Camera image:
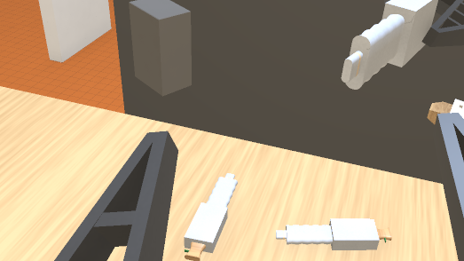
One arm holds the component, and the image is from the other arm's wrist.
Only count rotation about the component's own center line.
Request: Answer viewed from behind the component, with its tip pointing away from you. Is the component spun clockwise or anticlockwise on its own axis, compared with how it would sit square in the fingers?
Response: Clockwise
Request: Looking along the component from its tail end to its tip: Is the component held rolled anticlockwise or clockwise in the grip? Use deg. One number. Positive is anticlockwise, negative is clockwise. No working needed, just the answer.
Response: -17
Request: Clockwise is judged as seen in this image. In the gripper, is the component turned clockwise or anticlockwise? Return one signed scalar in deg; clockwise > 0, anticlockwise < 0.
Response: -17
